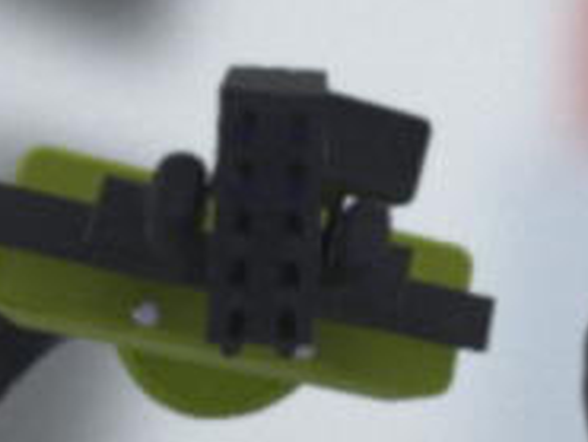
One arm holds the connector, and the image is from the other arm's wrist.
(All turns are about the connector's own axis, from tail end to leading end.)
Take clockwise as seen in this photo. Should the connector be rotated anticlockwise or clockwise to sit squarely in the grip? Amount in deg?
Clockwise, 12°
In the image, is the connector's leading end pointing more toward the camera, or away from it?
Toward
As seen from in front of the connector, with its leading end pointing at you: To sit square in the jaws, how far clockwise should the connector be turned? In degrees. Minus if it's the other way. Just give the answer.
12
